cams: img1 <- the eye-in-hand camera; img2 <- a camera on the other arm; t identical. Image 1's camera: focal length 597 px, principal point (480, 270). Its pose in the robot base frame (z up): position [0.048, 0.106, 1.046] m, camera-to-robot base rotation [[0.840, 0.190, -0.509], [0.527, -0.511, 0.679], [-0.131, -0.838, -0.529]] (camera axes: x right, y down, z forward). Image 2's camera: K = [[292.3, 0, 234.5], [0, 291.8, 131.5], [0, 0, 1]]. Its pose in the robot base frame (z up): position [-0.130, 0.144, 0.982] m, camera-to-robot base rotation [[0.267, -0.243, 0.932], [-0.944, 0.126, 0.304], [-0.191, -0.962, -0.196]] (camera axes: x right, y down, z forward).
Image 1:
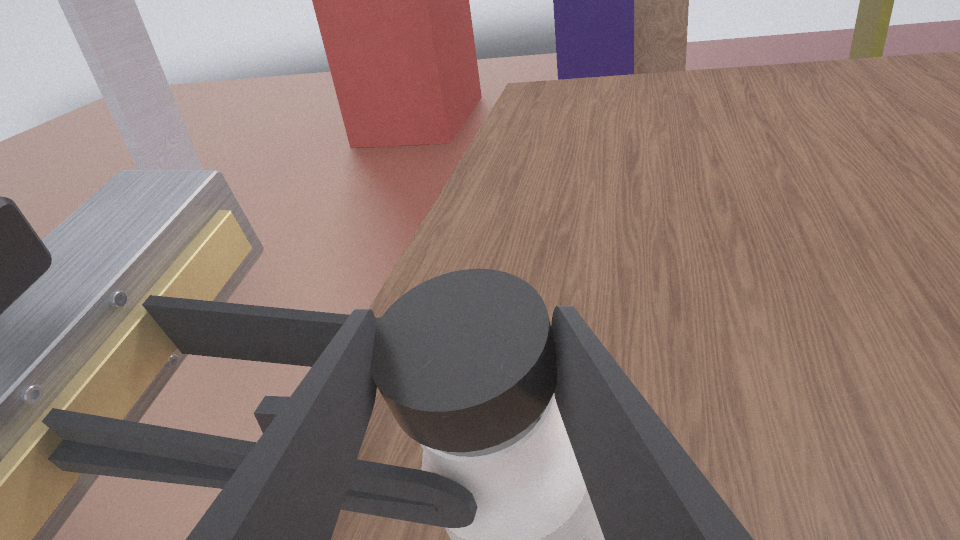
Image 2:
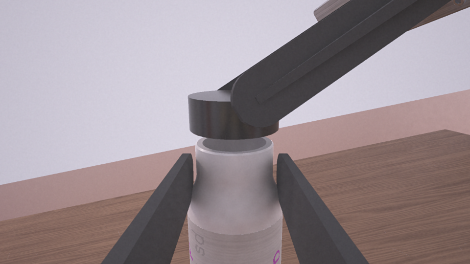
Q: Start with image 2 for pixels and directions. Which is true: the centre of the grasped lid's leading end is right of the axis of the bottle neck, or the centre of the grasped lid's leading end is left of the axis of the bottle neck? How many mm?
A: 0.0 mm
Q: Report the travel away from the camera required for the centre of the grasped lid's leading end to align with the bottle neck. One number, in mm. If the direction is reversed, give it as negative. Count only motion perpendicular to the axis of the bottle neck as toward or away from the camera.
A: 0.0
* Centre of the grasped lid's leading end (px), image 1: (472, 375)
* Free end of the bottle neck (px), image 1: (479, 391)
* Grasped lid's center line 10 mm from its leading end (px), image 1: (461, 345)
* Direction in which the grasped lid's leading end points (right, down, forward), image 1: [0.23, 0.73, 0.65]
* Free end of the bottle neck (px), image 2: (234, 141)
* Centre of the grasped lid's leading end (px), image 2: (234, 127)
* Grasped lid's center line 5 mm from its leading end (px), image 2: (234, 116)
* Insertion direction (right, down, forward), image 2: [0.01, 0.97, 0.25]
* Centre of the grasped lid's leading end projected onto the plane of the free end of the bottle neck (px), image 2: (234, 141)
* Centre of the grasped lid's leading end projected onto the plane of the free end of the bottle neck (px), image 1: (479, 391)
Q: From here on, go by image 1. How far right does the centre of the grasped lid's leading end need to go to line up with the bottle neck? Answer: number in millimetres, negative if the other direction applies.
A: 0.0
